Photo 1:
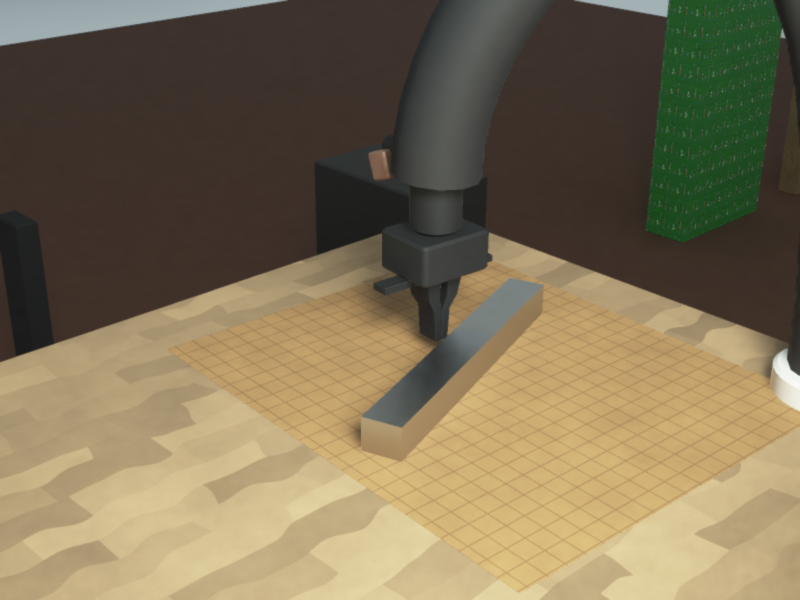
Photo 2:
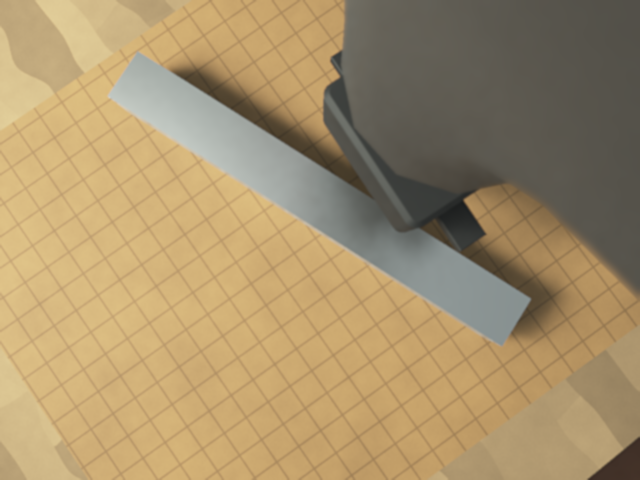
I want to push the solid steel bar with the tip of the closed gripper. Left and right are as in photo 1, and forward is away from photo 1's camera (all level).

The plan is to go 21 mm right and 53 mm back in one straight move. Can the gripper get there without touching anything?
No.
